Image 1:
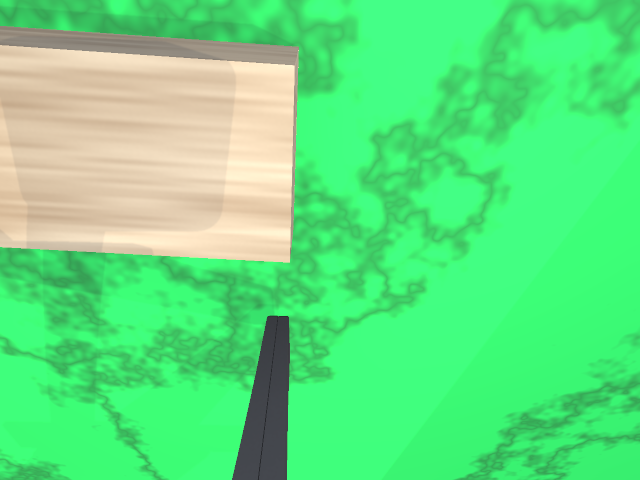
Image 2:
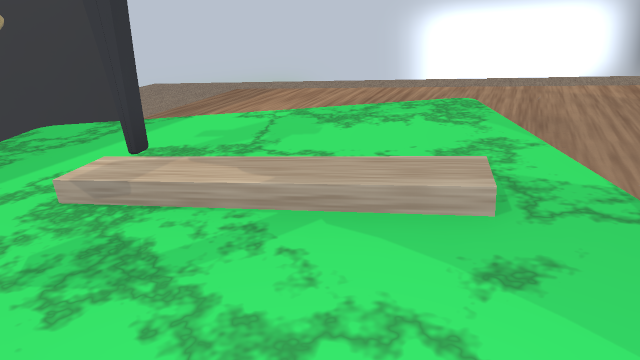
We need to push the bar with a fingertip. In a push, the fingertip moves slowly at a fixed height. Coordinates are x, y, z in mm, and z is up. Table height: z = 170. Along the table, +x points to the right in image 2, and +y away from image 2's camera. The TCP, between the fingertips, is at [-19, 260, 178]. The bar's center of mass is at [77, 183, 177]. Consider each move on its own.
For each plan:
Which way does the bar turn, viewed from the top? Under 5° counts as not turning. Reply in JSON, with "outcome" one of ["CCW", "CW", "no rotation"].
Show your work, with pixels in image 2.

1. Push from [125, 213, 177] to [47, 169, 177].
Center of mass: [262, 180]
Path: [348, 158] to [199, 195]
Looking along the push, its line passes 3 mm right of the center of mass.
That leaves almost no lever to turn it.
Answer: {"outcome": "no rotation"}

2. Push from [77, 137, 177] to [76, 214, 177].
Center of mass: [262, 180]
Path: [249, 216] to [265, 162]
Looking along the push, its line passes 1 mm left of the center of mass.
That leaves almost no lever to turn it.
Answer: {"outcome": "no rotation"}
